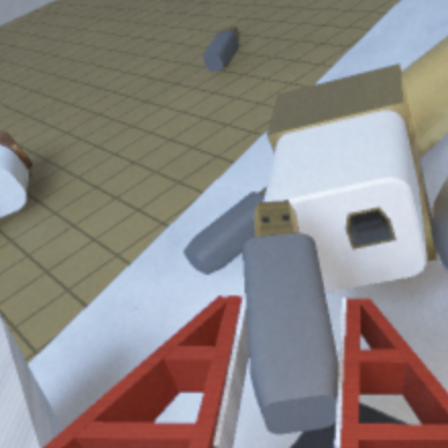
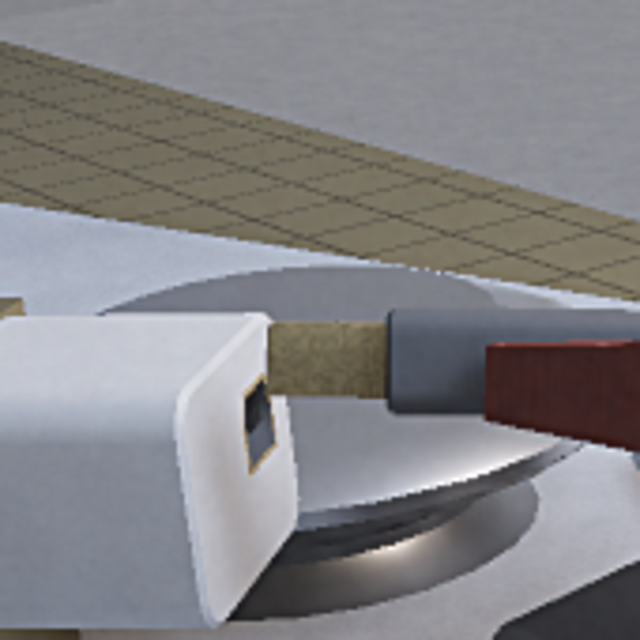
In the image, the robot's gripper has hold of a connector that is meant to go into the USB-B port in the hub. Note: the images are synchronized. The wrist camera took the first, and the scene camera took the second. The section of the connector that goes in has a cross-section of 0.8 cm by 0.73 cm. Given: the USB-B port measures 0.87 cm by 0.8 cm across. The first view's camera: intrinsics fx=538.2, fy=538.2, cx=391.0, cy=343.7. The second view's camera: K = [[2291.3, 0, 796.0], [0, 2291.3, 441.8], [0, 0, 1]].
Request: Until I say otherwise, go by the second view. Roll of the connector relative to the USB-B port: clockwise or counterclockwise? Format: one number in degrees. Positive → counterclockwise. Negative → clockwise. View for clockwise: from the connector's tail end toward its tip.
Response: -16

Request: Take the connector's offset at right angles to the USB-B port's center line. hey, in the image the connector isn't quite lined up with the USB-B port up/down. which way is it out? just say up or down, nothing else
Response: up

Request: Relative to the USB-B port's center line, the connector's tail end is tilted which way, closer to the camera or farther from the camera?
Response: Farther

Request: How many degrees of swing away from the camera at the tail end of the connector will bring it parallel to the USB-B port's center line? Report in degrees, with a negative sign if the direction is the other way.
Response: -11

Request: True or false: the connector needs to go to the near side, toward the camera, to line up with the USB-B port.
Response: False

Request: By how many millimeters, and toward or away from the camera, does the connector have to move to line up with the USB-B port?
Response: 18.5 mm away from the camera.
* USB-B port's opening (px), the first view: (369, 227)
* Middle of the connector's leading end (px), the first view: (275, 216)
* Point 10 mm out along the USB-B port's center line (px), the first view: (369, 257)
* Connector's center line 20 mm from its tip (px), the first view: (284, 288)
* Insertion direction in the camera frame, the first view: [-0.03, -0.74, 0.67]
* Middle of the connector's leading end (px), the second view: (271, 358)
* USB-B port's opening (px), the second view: (258, 421)
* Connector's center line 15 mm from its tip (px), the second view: (420, 360)
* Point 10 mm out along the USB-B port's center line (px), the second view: (347, 421)
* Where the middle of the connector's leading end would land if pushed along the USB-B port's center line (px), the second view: (196, 359)
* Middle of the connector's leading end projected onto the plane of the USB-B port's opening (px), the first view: (280, 193)
